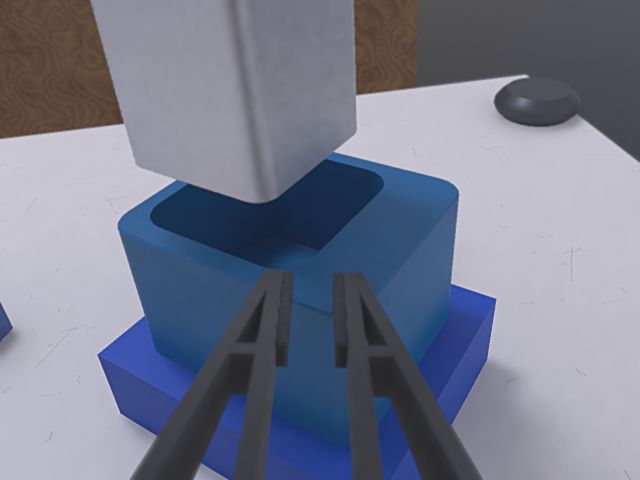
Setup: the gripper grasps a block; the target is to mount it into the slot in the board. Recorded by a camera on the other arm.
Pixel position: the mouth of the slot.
(269, 197)

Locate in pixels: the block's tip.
(248, 146)

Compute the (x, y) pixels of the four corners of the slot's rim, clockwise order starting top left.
(135, 218), (253, 140), (395, 176), (292, 278)

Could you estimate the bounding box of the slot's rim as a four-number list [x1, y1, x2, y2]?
[135, 140, 395, 278]

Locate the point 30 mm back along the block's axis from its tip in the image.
(231, 25)

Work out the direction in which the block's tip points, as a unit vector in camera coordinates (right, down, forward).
[0.06, 0.81, 0.59]

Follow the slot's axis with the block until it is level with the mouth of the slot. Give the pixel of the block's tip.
(256, 199)

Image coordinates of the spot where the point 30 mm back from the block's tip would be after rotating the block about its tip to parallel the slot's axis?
(231, 25)

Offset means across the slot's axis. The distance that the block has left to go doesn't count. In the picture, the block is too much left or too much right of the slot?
Too much left

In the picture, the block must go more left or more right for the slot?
More right

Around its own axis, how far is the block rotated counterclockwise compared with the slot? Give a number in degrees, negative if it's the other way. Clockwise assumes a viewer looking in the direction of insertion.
0

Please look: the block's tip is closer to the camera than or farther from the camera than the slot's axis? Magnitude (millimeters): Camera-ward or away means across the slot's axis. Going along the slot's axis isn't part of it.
Closer, 1 mm
